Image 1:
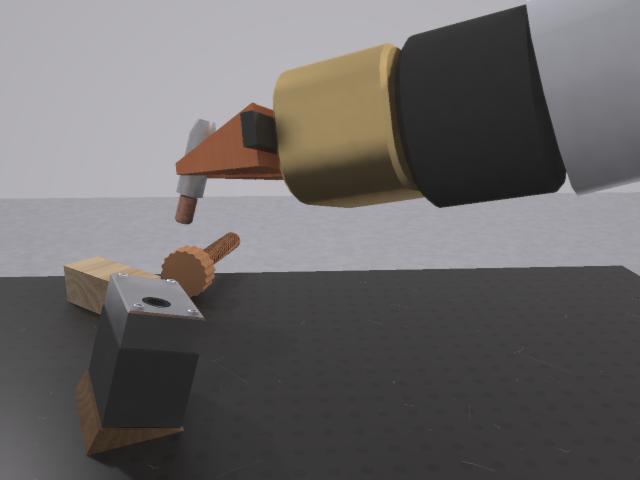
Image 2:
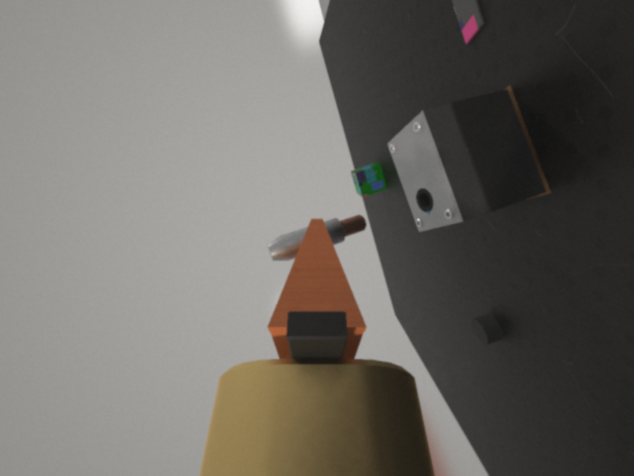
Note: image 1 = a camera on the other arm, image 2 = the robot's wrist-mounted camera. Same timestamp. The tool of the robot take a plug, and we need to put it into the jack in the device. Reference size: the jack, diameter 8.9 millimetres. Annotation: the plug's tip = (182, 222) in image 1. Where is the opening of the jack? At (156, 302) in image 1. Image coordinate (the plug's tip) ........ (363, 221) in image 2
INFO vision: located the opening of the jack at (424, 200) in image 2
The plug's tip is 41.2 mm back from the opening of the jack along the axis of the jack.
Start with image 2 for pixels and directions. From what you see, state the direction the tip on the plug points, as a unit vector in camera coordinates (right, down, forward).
[0.92, -0.31, 0.25]

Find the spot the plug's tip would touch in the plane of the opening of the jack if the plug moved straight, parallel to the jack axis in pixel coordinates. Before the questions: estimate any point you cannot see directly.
(428, 200)

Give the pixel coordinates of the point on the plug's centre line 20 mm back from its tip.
(328, 233)

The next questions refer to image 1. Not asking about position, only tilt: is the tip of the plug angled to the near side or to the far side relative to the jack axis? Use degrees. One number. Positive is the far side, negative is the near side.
0

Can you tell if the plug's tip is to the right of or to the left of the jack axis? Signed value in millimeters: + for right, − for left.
3.6

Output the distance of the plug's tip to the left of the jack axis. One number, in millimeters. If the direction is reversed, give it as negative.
-3.6

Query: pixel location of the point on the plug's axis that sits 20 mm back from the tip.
(192, 182)

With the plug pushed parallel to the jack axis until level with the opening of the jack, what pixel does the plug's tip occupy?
(164, 303)

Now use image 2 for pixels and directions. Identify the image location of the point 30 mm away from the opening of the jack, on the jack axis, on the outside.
(378, 215)

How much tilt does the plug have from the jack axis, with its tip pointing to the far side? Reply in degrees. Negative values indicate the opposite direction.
0
